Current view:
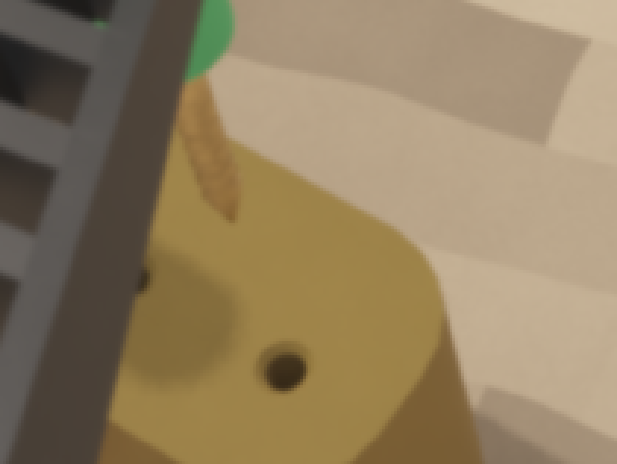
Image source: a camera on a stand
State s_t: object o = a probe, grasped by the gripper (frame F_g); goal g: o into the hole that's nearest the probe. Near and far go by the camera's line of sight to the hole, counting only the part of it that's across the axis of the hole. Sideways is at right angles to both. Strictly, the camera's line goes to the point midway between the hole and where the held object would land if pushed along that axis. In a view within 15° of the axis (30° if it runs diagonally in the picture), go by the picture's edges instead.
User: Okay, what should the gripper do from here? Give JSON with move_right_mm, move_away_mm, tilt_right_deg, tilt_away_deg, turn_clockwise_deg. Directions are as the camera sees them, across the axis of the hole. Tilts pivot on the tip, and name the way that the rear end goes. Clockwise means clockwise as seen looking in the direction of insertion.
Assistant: {"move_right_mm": 0.0, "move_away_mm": 0.0, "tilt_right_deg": 0, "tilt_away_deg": 0, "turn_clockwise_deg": 0}
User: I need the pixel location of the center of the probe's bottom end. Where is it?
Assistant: x=233, y=220
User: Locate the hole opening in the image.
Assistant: x=284, y=367
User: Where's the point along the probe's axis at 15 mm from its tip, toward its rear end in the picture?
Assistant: x=199, y=123
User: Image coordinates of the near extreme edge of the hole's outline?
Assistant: x=290, y=385
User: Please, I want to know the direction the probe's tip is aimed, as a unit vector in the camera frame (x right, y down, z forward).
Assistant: [0.07, 0.69, 0.72]
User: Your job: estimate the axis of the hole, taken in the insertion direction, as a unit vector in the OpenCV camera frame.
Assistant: [0.07, 0.69, 0.72]
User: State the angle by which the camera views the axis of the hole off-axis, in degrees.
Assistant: 31°
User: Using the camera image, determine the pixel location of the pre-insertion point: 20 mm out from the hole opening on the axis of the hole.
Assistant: x=245, y=254
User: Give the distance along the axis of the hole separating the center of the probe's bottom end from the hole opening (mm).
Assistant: 25.6 mm
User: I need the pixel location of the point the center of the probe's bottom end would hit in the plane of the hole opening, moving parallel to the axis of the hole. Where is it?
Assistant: x=284, y=367
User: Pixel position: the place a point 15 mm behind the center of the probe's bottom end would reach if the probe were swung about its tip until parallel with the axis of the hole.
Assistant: x=199, y=124
